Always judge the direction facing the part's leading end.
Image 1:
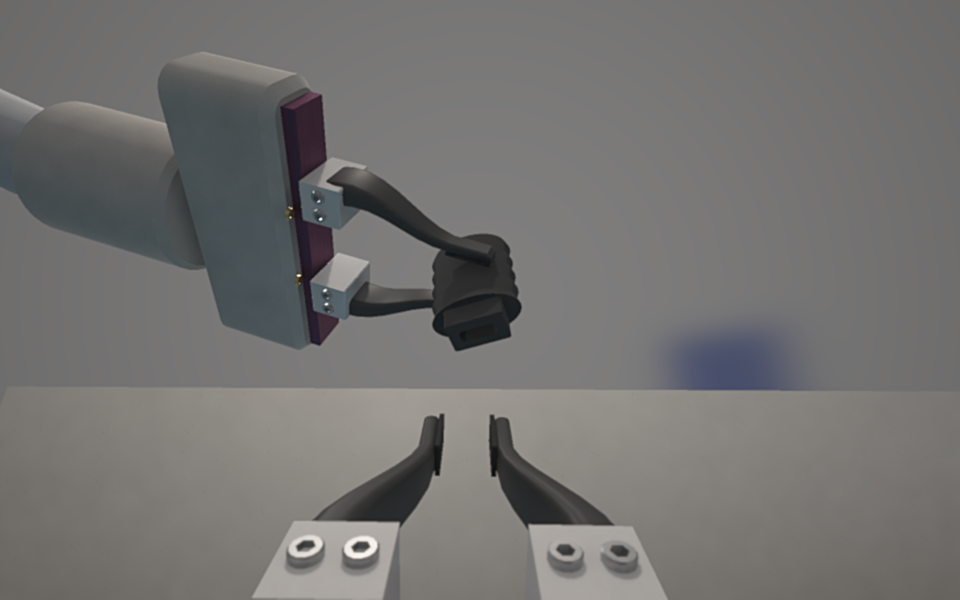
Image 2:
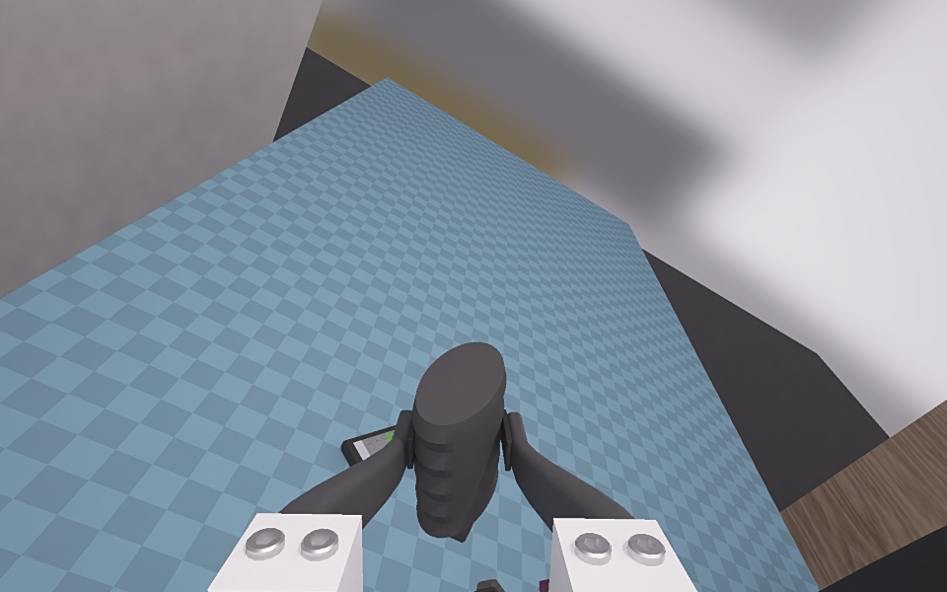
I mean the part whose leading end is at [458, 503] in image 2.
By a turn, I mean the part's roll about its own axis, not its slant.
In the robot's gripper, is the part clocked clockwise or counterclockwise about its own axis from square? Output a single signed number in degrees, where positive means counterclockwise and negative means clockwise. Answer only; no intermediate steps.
24
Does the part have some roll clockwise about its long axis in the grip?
no
